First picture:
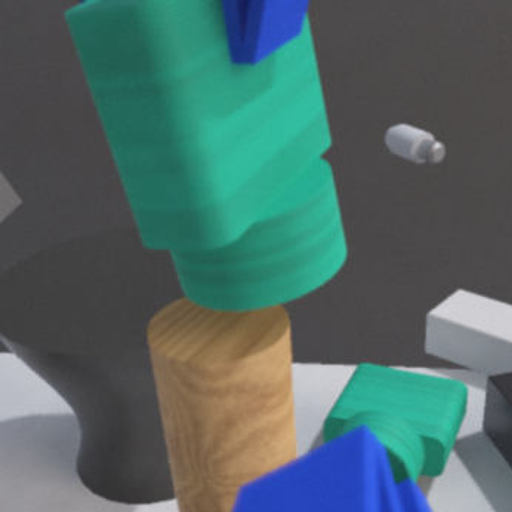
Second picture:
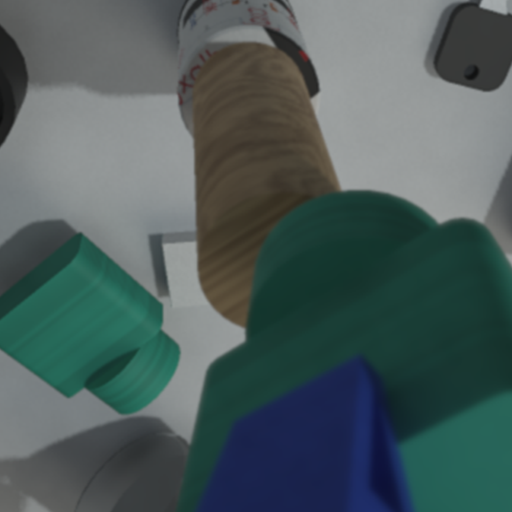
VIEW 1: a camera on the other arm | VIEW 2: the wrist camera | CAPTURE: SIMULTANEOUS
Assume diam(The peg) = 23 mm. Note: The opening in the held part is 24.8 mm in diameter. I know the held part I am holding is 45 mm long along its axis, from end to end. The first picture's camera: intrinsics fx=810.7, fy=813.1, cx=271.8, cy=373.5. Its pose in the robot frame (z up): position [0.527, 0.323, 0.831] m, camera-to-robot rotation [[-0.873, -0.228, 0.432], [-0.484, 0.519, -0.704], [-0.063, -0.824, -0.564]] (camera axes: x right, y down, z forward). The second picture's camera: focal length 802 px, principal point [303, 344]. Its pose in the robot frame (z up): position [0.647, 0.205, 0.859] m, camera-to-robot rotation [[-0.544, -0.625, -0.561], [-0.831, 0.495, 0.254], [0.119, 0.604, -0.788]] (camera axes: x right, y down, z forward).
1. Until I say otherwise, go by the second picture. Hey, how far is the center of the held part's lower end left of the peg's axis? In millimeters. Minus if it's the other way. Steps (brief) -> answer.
Leading end at [356, 285], peg at [280, 267]
Gap along the axis ≈ 7.1 mm
Pushed straight on, it lands at [347, 257]
Its miss has a component of 67.2 px right
Scale that way ≈ 7.23 px/mm
Offset = 67.2 / 7.23 = 9.3 mm
=> -9.3

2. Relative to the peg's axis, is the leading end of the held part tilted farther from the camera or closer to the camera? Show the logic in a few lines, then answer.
Leading end at [356, 285]
10 mm back along its center line: [358, 325]
If it were straight, that would be at [370, 330]
The difference has a component of 6.7 px closer to the camera
At about 6.5 px/mm, that's 6.7 / 6.5 = 1.0 mm
Its back end leans asin(1.0 / 10) = 6° that way, so its leading end points farther from the camera
=> Farther

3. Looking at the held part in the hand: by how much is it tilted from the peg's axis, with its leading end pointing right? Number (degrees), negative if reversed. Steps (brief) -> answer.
Leading end at [356, 285]
10 mm back along its center line: [358, 325]
If it were straight, that would be at [370, 330]
The difference has a component of 10.0 px left
At about 8.24 px/mm, that's 10.0 / 8.24 = 1.2 mm
Its back end leans asin(1.2 / 10) = 7° that way, so its leading end points right
=> +7

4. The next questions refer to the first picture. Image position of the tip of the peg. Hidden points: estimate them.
[218, 324]

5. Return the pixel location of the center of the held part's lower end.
[263, 267]

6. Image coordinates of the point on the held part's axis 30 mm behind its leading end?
[215, 80]

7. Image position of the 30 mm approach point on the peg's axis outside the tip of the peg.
[196, 140]

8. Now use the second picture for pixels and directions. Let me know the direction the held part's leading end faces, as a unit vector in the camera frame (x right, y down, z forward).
[0.02, -0.55, 0.84]

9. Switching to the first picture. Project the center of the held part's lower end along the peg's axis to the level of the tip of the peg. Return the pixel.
[266, 305]

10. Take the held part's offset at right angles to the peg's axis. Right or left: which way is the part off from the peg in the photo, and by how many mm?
Right, 8.2 mm

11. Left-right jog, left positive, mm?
8.2 mm
